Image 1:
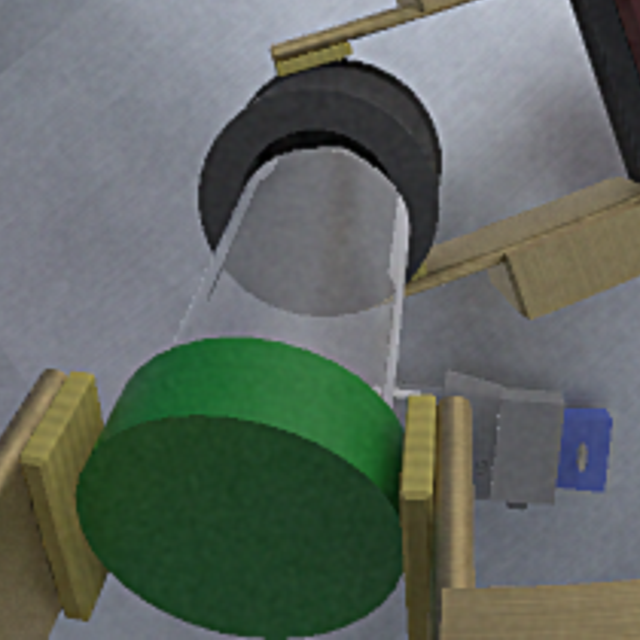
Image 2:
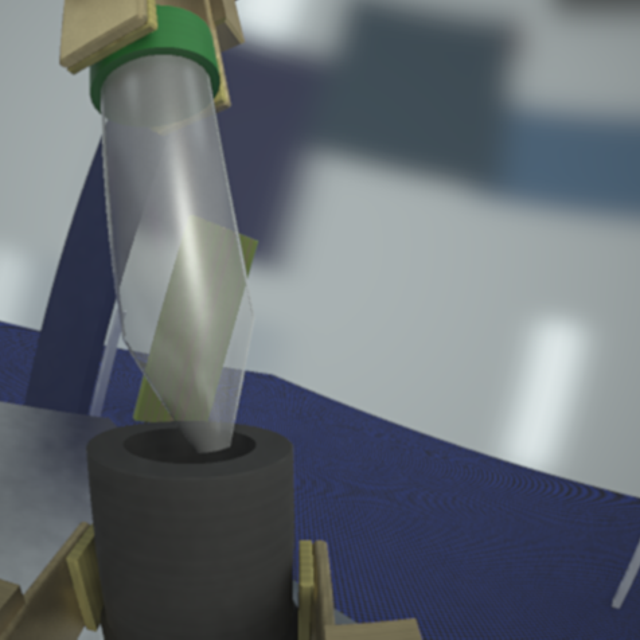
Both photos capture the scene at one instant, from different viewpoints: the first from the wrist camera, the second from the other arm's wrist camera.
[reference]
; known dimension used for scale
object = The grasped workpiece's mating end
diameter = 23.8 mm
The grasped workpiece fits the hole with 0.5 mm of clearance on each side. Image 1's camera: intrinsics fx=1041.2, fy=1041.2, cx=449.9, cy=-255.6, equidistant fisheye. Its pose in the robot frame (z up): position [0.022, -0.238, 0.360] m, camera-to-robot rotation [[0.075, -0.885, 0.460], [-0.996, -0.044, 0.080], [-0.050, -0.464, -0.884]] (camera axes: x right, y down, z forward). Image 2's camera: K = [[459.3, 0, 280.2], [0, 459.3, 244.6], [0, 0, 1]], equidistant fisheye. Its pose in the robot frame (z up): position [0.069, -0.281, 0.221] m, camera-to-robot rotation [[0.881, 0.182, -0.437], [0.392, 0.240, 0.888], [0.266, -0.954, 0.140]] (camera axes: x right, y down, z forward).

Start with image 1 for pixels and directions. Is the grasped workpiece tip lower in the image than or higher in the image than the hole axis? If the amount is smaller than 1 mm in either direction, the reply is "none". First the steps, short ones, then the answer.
Tip at (339, 165), hole at (317, 205)
Gap along the axis ≈ 0.9 mm
Pushed straight in, it lands at (339, 164)
Its miss has a component of 41.6 px toward the top of the picture
Scale that way ≈ 6.07 px/mm
Offset = 41.6 / 6.07 = 6.9 mm
Answer: Higher

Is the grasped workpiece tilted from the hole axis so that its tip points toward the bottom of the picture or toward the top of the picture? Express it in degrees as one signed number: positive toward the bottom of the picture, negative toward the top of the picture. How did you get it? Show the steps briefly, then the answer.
Tip at (339, 165)
50 mm back along its center line: (292, 335)
If it were straight, that would be at (308, 242)
The difference has a component of 97.8 px toward the bottom of the picture
At about 8.27 px/mm, that's 97.8 / 8.27 = 11.8 mm
Its rear end leans asin(11.8 / 50) = 14° that way, so its tip points toward the top of the picture
Answer: -14

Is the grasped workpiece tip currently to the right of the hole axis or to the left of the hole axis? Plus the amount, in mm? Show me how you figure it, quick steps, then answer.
Tip at (339, 165), hole at (317, 205)
Gap along the axis ≈ 0.9 mm
Pushed straight in, it lands at (339, 164)
Its miss has a component of 22.9 px to the right
Scale that way ≈ 6.34 px/mm
Offset = 22.9 / 6.34 = 3.6 mm
Answer: 3.6 mm right
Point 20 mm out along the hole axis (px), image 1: (304, 234)
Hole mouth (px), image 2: (189, 443)
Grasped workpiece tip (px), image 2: (213, 448)
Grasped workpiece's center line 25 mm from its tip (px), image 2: (185, 309)
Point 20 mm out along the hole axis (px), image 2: (188, 338)
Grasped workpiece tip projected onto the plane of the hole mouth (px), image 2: (213, 453)

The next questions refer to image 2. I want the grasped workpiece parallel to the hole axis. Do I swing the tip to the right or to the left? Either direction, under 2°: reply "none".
Left

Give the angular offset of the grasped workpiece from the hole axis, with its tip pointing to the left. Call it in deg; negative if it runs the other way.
-11
